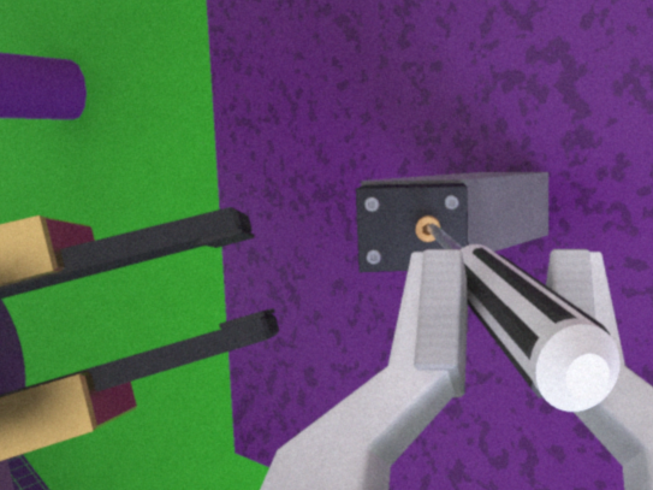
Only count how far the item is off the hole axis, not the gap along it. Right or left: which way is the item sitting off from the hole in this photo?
right
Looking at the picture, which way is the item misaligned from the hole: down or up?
Up
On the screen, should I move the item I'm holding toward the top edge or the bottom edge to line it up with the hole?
bottom
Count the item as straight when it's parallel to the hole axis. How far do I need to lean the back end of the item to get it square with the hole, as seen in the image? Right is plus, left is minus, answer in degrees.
-9°
